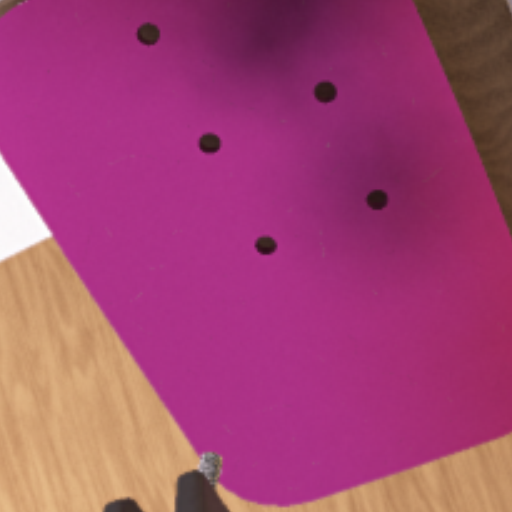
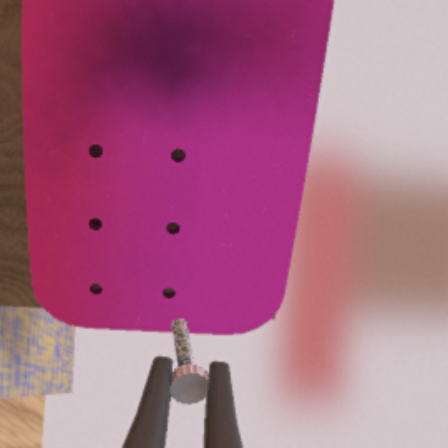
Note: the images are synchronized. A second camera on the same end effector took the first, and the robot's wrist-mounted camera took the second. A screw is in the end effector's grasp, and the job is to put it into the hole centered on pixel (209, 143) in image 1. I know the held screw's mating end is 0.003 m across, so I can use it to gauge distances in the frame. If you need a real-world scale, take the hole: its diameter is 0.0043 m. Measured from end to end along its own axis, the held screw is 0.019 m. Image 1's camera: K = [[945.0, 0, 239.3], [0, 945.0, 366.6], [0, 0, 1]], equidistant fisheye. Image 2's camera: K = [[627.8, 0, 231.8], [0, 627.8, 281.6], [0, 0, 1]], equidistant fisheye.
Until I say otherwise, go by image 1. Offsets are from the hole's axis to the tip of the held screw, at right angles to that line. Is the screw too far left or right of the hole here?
right
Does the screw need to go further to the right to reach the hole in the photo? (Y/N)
N
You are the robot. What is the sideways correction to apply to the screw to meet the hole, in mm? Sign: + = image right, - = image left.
-9.8 mm
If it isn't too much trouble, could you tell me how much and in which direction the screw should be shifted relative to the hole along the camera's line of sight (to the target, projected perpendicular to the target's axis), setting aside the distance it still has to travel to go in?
14.4 mm toward the camera
